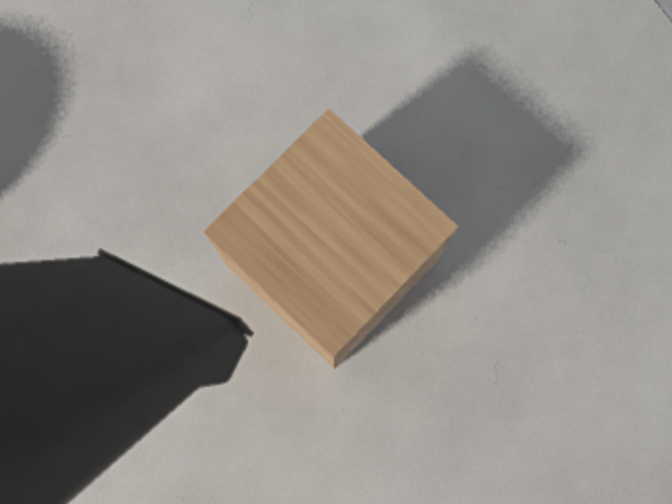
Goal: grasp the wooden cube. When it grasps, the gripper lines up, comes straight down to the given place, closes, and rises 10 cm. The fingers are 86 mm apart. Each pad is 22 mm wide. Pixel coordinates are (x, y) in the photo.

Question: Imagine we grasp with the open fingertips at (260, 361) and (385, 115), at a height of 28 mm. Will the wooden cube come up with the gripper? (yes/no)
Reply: yes
